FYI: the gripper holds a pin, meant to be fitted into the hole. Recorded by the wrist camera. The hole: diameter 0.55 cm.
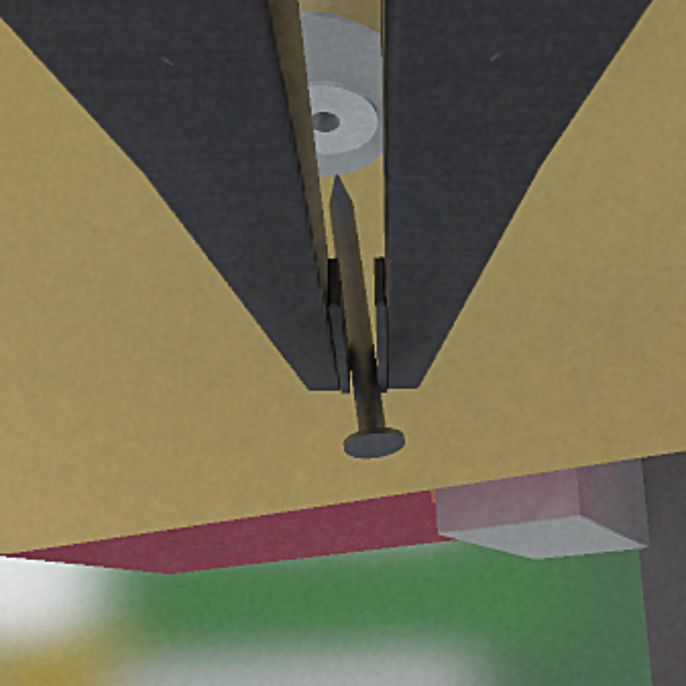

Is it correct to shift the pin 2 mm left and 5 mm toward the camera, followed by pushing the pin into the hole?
Not yet. Tilt the pin's rear end 5 deg left and 8 deg away from the camera, pivoting on its tip. Then make that move, and slide it straight in.
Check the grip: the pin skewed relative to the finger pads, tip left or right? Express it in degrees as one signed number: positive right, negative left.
-6
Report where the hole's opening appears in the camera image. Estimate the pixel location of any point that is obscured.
(324, 122)
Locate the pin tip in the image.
(336, 175)
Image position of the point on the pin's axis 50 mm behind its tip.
(372, 429)
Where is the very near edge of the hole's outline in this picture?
(324, 111)
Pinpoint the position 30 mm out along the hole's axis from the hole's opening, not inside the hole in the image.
(327, 280)
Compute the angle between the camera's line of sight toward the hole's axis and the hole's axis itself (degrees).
54 deg
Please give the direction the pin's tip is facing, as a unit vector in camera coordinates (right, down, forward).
[-0.15, -0.92, 0.35]
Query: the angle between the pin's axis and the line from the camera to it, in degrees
49 deg
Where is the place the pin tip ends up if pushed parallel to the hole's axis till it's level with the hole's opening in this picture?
(336, 139)
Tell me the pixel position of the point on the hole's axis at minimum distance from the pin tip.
(325, 159)
